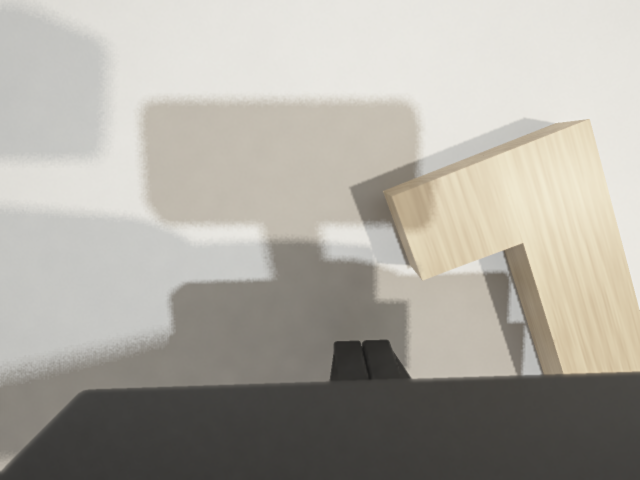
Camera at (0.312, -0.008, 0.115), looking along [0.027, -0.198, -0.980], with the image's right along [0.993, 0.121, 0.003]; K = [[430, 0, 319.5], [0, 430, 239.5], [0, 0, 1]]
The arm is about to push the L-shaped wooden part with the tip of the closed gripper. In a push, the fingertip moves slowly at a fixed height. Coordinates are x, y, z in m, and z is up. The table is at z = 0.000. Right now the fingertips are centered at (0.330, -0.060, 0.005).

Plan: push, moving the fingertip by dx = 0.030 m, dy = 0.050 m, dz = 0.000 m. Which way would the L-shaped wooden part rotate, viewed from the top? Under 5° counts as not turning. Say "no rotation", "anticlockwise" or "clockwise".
clockwise

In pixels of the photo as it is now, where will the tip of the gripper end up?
(505, 184)
